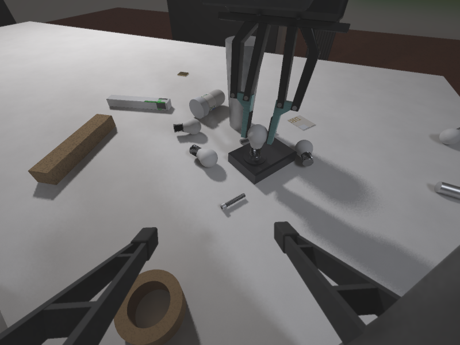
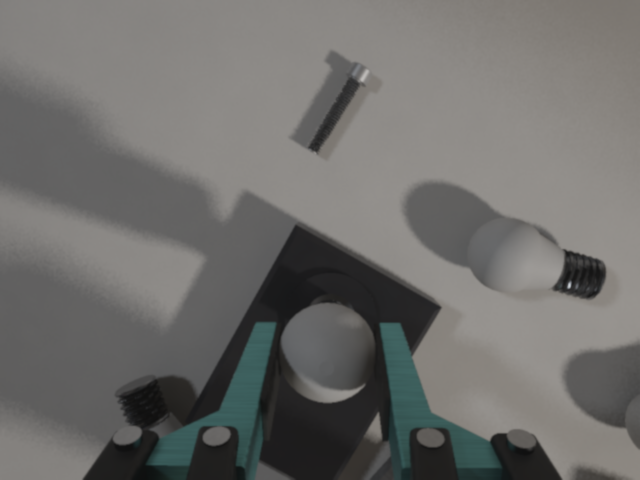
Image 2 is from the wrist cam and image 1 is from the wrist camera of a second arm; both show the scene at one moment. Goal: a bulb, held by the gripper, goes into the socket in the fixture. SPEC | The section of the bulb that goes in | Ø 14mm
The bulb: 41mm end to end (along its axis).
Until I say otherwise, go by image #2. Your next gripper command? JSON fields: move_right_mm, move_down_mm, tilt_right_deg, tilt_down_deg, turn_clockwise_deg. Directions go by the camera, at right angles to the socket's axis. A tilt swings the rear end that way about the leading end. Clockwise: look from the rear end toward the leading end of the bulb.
{"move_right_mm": 0.3, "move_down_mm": 0.0, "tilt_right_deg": 0, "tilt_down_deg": 0, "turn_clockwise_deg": 0}
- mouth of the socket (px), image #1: [254, 156]
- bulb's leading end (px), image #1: [255, 154]
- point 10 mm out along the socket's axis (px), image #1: [255, 150]
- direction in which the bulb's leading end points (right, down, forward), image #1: [-0.02, 0.71, 0.71]
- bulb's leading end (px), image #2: [329, 321]
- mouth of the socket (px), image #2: [330, 318]
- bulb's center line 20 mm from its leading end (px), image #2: [328, 341]
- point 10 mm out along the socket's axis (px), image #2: [330, 326]
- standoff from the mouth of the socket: 4 mm
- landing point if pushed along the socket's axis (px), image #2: [329, 318]
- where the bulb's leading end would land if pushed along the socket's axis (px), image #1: [254, 156]
